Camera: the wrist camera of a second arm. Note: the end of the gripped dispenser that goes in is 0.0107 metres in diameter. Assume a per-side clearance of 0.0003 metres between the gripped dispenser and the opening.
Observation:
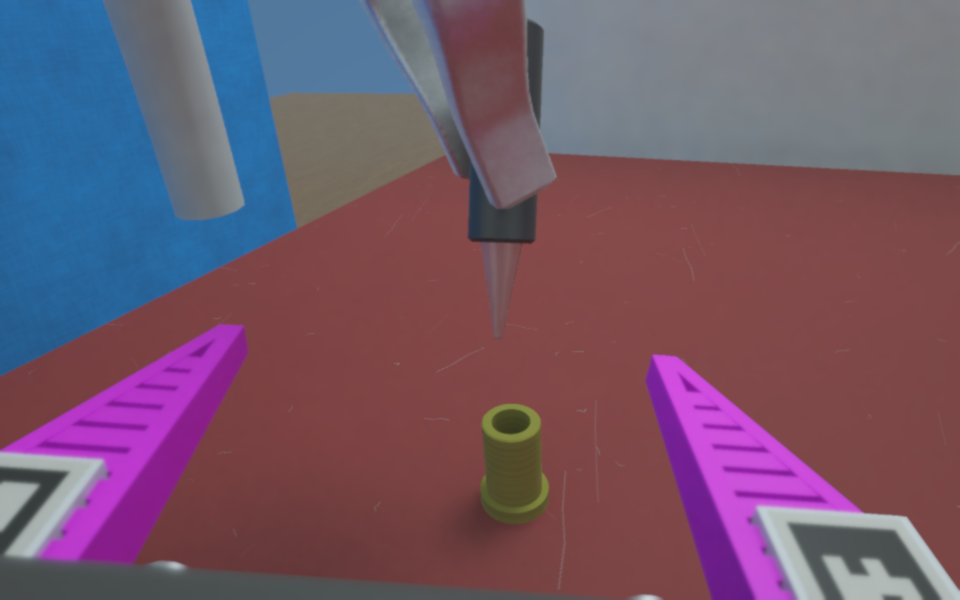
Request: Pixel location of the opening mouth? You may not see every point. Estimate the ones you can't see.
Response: (510, 421)

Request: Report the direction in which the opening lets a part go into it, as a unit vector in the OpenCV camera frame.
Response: [0.07, 0.89, 0.46]

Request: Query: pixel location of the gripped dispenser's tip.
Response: (497, 337)

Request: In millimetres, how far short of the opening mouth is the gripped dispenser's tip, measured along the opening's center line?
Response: 31.7 mm

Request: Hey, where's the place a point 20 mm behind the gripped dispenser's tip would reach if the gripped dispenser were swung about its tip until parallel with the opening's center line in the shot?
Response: (493, 267)

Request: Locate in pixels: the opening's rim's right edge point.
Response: (530, 420)

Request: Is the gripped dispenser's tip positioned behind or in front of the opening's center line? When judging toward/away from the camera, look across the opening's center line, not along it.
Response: in front

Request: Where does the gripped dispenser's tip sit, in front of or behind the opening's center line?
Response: in front

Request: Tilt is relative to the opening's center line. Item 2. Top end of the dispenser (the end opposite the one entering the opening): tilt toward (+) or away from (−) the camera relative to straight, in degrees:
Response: -22°

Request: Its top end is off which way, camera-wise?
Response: Away from the camera.

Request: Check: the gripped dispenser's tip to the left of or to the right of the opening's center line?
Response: left

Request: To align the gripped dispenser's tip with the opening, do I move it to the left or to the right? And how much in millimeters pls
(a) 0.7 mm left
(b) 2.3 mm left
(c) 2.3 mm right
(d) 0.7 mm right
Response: c

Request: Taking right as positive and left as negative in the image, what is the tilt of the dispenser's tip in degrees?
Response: -5°

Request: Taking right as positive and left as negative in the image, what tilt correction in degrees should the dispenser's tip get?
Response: 5°

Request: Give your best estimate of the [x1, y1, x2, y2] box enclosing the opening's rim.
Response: [491, 409, 530, 434]

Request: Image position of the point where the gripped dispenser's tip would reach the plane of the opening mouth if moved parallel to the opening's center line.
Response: (503, 433)

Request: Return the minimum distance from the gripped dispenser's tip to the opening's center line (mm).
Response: 5.8 mm
